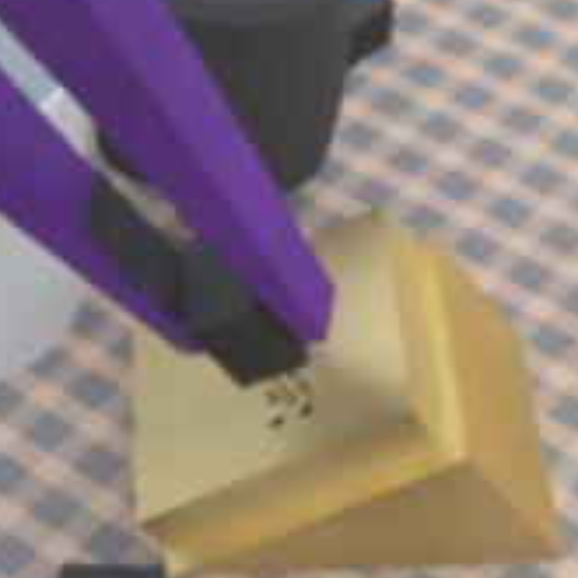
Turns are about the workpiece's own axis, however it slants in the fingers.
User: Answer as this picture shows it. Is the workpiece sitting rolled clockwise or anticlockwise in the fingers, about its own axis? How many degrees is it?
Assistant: 16° anticlockwise
